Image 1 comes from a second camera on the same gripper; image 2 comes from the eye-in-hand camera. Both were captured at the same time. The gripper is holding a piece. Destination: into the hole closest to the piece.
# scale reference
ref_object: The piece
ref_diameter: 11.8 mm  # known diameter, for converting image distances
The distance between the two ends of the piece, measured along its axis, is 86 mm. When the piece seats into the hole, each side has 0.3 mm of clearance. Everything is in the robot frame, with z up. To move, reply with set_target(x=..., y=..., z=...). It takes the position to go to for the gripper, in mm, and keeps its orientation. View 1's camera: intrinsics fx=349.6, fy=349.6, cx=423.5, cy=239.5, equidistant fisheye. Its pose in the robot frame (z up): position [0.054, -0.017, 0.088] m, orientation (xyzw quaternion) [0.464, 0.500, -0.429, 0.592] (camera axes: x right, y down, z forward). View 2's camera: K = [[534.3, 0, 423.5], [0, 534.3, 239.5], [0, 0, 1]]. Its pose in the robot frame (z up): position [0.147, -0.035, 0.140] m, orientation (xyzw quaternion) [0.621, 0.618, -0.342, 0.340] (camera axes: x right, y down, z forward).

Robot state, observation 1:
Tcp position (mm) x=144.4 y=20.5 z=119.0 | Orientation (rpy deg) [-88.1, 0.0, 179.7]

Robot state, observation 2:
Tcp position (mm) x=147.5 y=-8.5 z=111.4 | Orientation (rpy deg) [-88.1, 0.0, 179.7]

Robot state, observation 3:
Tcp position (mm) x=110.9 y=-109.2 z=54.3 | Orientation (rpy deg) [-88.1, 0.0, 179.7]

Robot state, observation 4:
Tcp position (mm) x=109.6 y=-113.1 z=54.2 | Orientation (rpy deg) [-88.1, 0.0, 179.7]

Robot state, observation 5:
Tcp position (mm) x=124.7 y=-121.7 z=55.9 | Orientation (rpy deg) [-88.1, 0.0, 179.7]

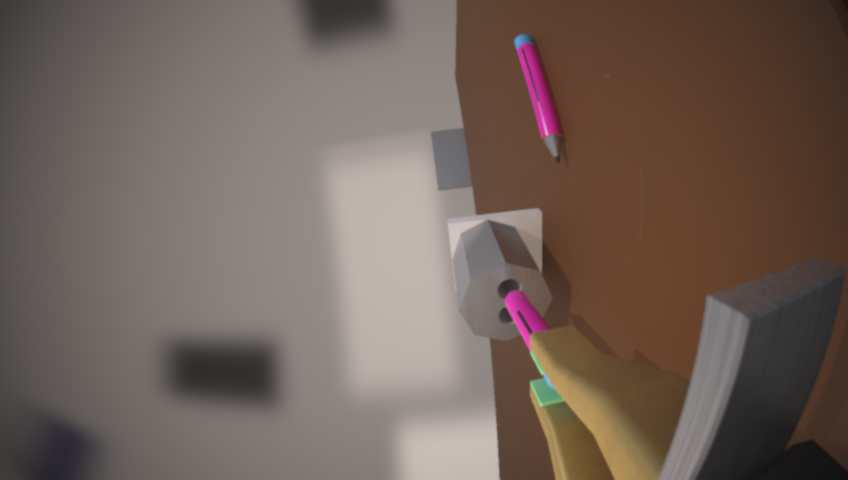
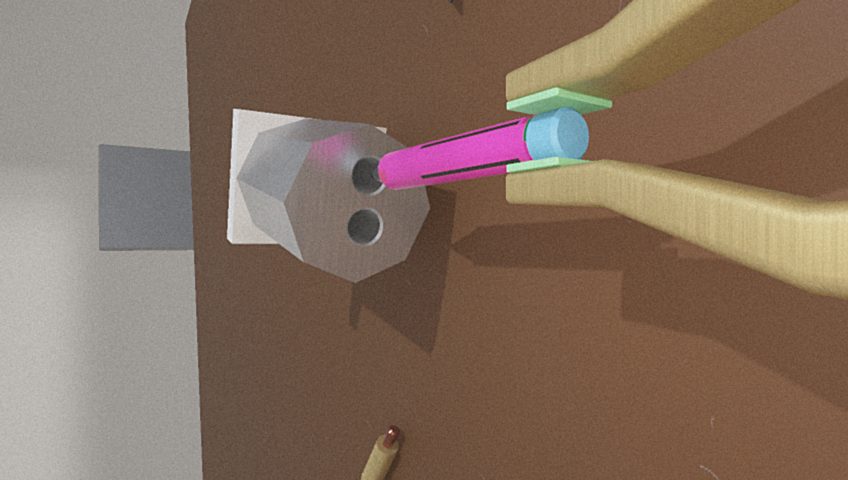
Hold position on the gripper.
set_target(x=124.7, y=-121.7, z=55.9)

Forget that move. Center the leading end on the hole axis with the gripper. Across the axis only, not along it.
set_target(x=124.9, y=-121.7, z=55.6)

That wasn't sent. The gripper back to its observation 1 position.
set_target(x=144.4, y=20.5, z=119.0)

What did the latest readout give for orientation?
[-88.1, 0.0, 179.7]
